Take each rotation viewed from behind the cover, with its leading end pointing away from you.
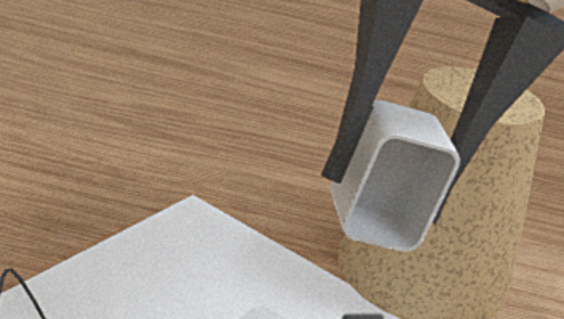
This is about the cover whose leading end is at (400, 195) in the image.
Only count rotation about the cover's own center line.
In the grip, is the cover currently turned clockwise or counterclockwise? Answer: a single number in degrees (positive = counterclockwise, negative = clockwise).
-7
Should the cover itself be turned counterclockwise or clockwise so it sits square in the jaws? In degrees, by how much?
Counterclockwise, 7 degrees
